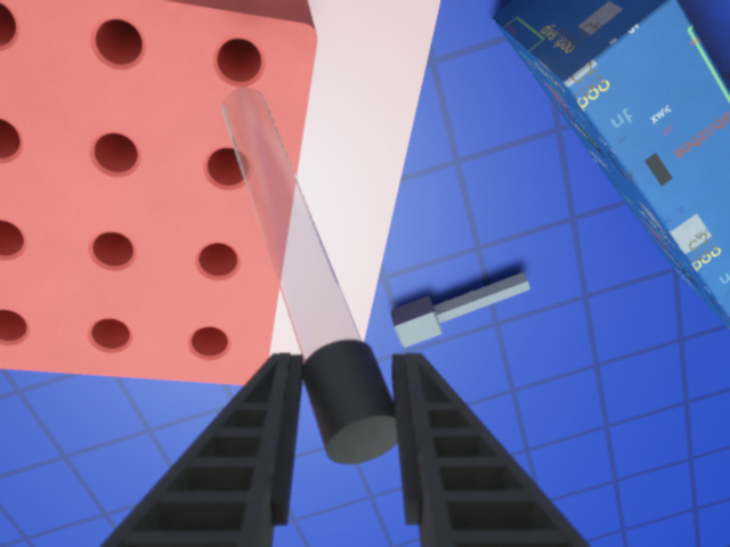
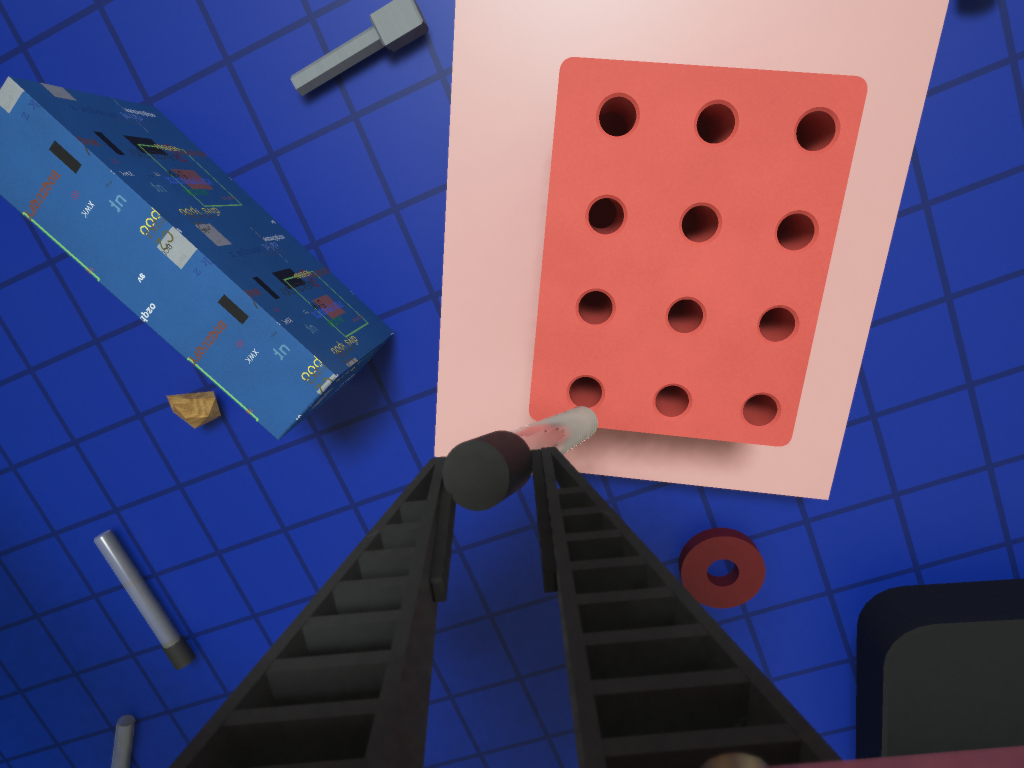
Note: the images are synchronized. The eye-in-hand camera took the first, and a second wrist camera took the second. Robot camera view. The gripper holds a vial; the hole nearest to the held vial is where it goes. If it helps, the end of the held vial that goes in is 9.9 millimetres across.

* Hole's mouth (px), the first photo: (239, 61)
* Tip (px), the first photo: (243, 105)
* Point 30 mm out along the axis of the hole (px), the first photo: (236, 98)
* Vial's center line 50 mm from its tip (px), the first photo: (299, 257)
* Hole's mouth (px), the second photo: (585, 393)
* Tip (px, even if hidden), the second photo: (582, 422)
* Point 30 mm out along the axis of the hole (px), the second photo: (587, 422)
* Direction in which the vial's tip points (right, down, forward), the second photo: [0.30, -0.04, 0.95]
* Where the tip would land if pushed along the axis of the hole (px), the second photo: (581, 391)
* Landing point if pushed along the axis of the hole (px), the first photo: (245, 64)

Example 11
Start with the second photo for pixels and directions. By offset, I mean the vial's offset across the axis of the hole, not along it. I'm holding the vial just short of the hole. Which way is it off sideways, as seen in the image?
Left.

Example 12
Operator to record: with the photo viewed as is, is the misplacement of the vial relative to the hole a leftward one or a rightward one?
Leftward

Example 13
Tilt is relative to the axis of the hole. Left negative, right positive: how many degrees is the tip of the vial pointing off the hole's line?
11°

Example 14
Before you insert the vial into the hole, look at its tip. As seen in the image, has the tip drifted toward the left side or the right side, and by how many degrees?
The right side, 11 degrees

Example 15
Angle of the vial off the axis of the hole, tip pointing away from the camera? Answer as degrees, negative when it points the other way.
14

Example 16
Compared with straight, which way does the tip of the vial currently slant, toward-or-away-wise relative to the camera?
Away from the camera

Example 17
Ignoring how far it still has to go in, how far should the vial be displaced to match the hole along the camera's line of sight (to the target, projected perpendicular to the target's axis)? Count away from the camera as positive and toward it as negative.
+0.8 mm

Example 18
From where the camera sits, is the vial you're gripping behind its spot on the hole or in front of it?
In front
